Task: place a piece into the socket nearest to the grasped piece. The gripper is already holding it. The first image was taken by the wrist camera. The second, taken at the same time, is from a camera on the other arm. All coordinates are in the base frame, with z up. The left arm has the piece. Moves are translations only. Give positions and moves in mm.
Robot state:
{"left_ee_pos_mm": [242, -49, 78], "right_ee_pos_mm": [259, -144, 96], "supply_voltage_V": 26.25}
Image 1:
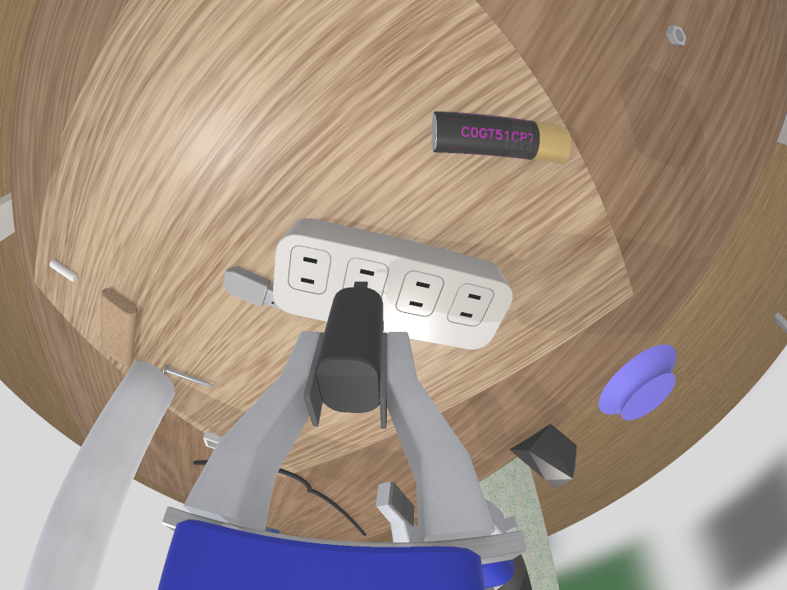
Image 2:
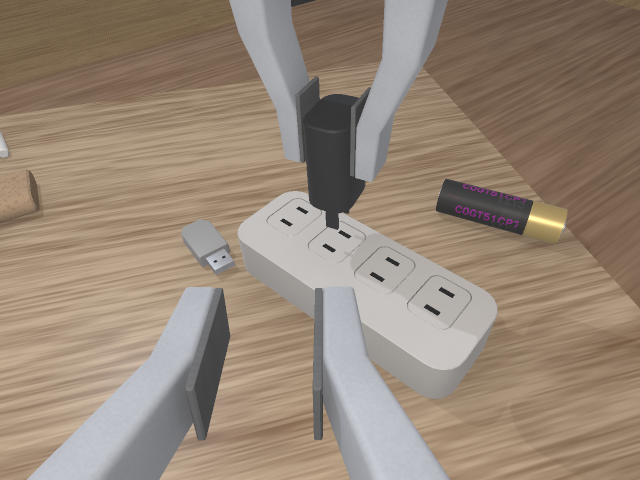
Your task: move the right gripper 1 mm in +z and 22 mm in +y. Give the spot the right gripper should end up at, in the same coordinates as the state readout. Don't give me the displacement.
[259, -122, 97]
